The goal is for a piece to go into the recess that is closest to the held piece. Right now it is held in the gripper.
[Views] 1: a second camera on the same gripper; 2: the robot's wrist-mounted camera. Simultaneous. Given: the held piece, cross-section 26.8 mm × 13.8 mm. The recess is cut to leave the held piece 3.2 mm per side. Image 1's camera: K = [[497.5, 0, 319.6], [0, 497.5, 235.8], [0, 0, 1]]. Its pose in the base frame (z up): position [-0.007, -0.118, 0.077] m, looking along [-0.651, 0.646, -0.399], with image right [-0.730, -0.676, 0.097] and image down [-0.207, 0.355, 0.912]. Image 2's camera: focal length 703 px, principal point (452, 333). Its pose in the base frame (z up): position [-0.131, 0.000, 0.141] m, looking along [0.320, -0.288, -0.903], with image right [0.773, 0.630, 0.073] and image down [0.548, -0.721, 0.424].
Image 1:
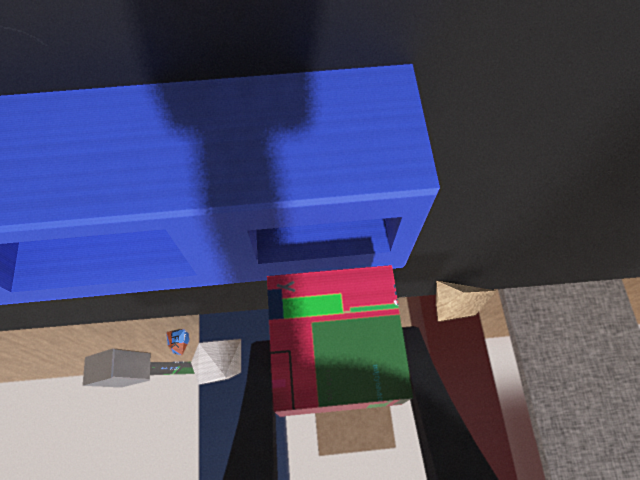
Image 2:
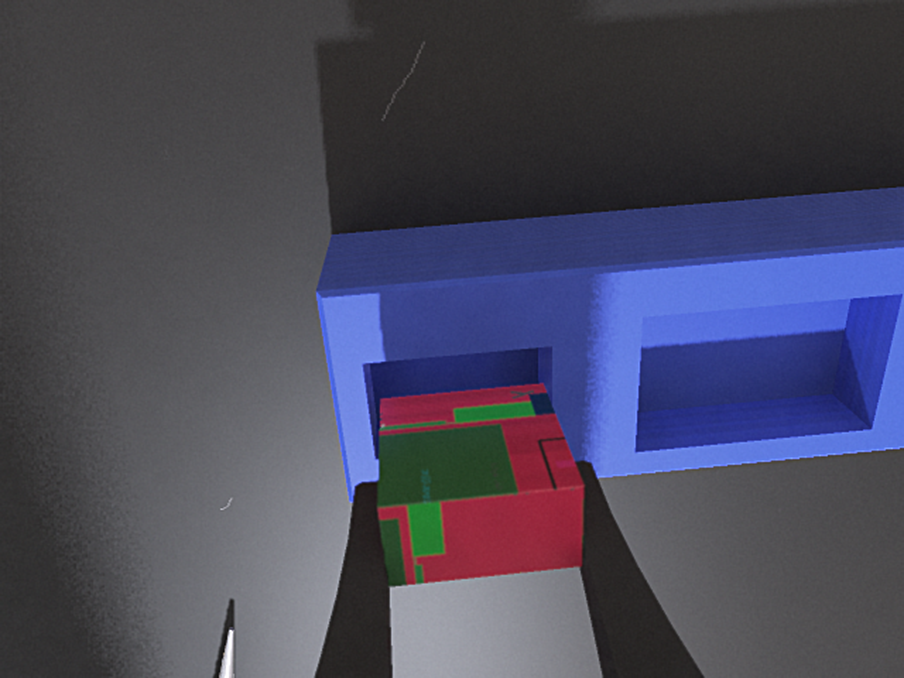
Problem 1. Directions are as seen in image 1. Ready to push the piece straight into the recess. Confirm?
Yes. It's lined up and straight, so guide it straight in.
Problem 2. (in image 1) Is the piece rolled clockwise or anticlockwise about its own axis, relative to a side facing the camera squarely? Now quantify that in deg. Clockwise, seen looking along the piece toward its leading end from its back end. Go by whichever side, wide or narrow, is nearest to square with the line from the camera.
Clockwise, 3°
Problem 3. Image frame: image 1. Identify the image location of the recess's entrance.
(324, 242)
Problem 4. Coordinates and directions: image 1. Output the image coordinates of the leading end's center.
(329, 280)
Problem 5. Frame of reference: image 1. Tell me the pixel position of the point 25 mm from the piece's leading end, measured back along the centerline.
(341, 395)
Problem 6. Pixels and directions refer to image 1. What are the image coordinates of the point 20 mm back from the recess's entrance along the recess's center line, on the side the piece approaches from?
(334, 327)
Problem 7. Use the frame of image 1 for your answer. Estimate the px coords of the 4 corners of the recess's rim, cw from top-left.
(246, 230), (402, 216), (390, 252), (257, 264)
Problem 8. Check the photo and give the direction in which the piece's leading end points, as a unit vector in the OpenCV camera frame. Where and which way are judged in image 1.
[-0.09, -0.91, 0.40]
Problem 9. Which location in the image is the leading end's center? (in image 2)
(464, 426)
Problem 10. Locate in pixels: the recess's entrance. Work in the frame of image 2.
(460, 404)
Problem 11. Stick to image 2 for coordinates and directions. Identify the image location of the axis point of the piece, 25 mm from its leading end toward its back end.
(481, 526)
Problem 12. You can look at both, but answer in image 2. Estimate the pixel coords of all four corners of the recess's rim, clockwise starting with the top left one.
(362, 363), (551, 346), (552, 442), (375, 459)
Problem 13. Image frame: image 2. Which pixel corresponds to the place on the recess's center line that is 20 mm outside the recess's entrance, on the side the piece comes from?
(471, 471)
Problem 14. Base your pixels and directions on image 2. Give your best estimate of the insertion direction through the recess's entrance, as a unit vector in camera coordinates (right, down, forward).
[-0.07, -0.42, 0.90]
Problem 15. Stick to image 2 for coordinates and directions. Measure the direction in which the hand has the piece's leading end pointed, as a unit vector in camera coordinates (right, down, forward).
[-0.08, -0.42, 0.90]
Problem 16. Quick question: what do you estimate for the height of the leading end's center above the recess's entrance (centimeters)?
0.9 cm
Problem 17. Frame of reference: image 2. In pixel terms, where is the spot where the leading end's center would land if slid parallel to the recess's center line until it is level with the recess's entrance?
(460, 399)
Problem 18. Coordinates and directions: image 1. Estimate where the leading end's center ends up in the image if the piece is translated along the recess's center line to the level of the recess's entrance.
(325, 244)
